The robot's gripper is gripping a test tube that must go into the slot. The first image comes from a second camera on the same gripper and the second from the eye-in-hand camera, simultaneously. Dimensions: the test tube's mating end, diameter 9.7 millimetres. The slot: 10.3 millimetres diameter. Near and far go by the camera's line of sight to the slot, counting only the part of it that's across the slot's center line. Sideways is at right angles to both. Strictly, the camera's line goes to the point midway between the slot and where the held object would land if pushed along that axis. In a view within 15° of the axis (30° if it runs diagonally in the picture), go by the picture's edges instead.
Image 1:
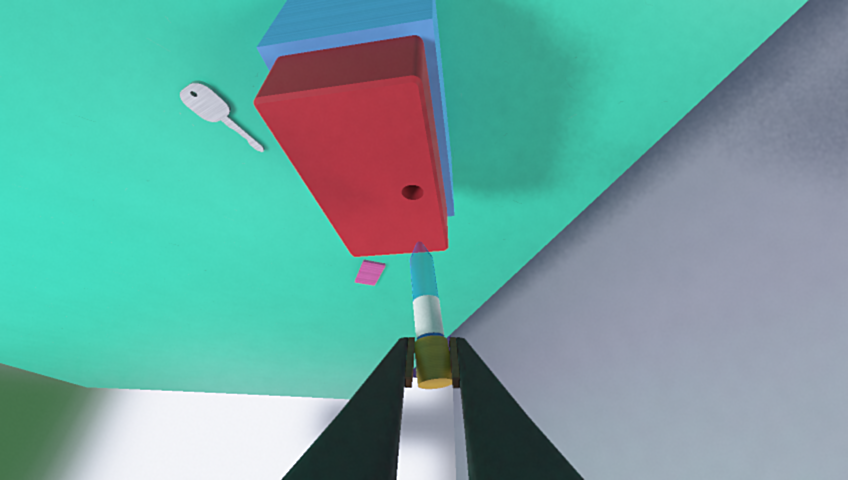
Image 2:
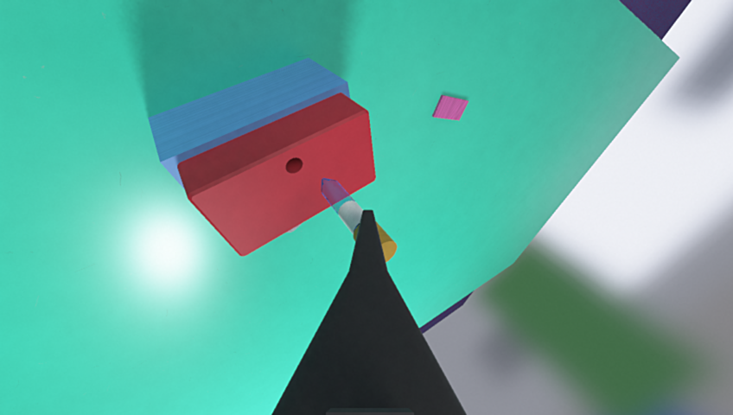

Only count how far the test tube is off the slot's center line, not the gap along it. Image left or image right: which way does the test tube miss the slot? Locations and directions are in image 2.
Image right

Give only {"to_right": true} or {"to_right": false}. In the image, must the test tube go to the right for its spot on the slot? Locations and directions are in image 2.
{"to_right": false}

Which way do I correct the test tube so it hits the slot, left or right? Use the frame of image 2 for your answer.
left

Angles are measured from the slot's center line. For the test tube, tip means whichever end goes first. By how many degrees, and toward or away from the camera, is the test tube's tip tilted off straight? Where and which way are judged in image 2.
8 degrees, away from the camera.

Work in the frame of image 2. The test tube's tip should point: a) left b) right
a
